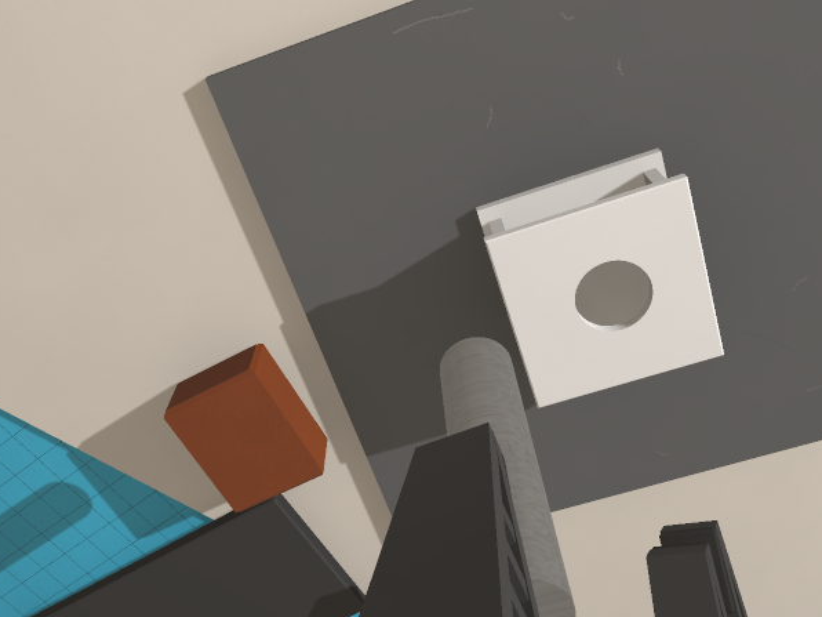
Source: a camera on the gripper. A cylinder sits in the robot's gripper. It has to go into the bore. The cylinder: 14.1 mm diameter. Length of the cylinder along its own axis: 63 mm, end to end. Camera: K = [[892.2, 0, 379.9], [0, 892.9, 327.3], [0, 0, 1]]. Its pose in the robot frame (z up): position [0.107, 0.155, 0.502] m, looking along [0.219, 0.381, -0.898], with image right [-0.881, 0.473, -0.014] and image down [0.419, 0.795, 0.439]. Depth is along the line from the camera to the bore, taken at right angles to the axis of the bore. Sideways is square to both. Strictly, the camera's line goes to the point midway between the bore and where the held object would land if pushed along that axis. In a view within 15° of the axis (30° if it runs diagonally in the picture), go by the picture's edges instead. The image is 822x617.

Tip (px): [475, 368]
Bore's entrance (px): [613, 296]
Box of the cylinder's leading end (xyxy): [439, 337, 511, 398]
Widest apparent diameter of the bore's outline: 80 px
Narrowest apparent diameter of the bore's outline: 68 px
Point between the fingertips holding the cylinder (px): [485, 509]
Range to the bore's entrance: 20.5 cm
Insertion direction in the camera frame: [0.01, -0.44, 0.90]
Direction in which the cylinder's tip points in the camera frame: [0.00, -0.49, 0.87]
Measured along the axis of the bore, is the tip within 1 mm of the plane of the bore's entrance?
No
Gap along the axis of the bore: 0.029 m
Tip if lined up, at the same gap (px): [647, 358]
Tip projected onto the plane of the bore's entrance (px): [465, 306]
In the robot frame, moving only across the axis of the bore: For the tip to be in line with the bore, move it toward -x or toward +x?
-x
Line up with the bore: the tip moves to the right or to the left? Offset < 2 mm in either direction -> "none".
Right
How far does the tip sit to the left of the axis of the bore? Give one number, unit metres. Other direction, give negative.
0.031
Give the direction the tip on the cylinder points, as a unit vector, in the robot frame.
[-0.01, -0.06, -1.00]
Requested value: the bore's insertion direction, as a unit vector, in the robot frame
[0.00, 0.00, -1.00]
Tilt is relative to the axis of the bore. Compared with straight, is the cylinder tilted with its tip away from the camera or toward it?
It's tilted with its tip toward the camera.
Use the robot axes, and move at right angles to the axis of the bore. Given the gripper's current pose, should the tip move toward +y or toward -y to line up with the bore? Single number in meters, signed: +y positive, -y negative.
0.013
